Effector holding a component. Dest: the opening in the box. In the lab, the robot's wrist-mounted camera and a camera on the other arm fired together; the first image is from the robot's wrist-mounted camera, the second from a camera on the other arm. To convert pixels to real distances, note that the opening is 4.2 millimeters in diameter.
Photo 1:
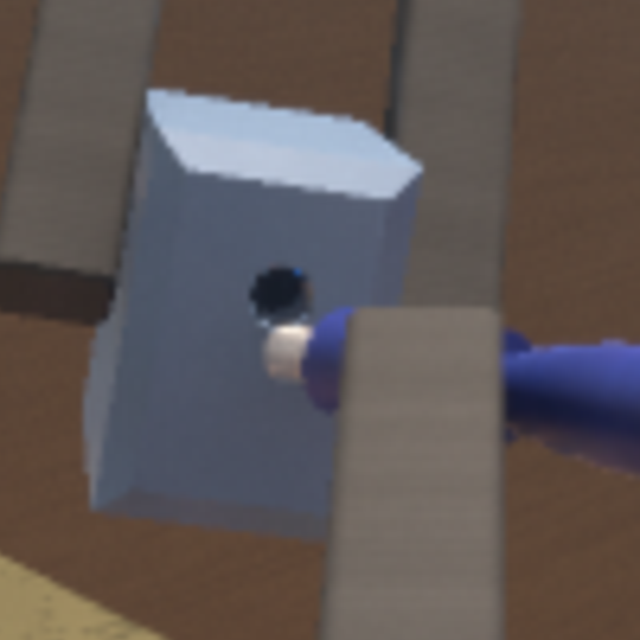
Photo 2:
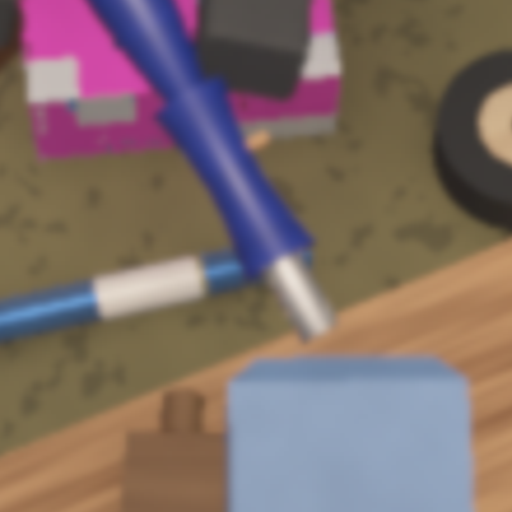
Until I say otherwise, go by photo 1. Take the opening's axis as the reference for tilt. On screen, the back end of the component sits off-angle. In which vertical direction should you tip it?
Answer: Down

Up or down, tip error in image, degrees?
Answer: Down 1.8°

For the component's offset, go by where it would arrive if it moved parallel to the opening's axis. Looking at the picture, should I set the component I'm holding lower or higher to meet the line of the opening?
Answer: higher

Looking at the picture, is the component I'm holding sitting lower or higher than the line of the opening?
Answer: lower

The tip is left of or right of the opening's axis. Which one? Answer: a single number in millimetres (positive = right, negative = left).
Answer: 0.0

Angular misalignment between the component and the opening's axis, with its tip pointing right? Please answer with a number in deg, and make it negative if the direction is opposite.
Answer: -29.7

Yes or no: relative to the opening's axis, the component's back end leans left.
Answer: no

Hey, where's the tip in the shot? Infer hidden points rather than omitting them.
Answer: (285, 352)

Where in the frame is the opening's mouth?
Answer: (280, 297)

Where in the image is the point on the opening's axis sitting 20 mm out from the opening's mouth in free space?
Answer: (306, 342)

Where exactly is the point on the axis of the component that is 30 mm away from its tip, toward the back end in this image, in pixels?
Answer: (567, 398)

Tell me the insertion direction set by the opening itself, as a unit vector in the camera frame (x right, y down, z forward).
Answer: [-0.18, 0.02, 0.98]

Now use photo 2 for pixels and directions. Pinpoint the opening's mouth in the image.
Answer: (330, 374)

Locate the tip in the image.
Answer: (321, 334)

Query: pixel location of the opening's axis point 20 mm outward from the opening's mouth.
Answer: (325, 145)

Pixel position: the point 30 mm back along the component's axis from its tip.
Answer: (151, 34)

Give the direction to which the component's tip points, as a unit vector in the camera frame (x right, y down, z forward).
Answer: [0.49, 0.86, -0.14]

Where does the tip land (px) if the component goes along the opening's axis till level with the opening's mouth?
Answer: (322, 381)

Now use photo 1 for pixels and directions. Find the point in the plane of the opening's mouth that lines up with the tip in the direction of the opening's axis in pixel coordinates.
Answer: (280, 343)
